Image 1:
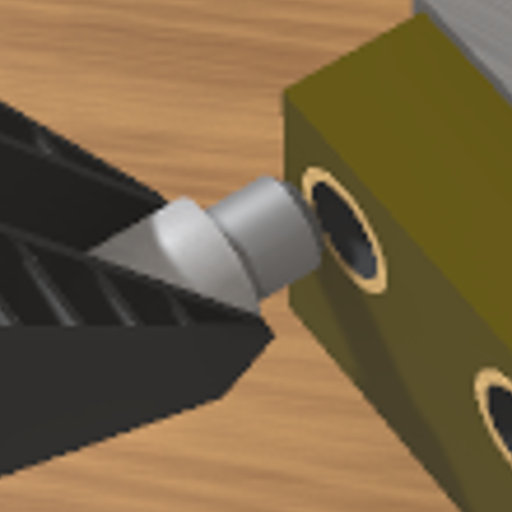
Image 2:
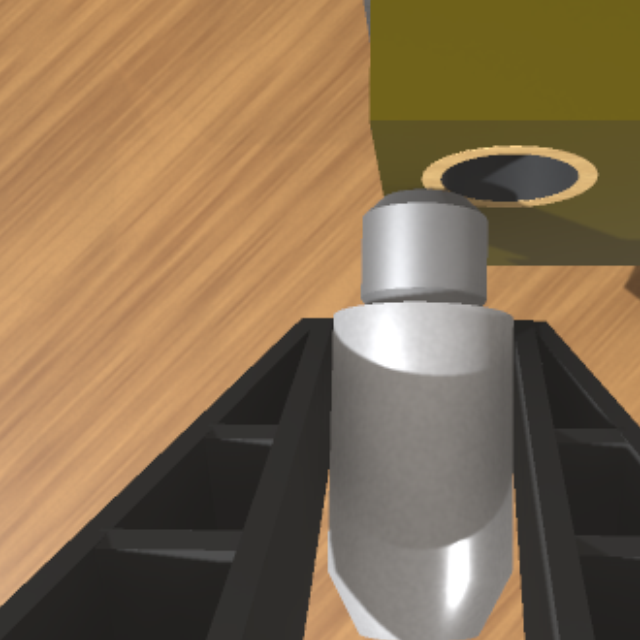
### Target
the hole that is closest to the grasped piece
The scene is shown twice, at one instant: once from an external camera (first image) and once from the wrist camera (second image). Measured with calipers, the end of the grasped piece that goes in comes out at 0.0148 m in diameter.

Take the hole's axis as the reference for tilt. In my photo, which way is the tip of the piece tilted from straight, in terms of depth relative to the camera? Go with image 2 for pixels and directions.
Toward the camera

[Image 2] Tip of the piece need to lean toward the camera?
No

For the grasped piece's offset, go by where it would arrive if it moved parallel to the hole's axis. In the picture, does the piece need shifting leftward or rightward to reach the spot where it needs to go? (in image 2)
It needs shifting rightward.

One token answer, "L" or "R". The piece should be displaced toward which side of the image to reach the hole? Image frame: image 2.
R

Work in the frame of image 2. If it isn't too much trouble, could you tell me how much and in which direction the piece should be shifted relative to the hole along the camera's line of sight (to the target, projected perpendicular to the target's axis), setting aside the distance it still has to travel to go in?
6.7 mm toward the camera

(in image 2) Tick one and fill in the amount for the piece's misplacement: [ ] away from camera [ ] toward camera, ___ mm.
Away from camera, 6.7 mm

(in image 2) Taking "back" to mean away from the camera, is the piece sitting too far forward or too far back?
too far back
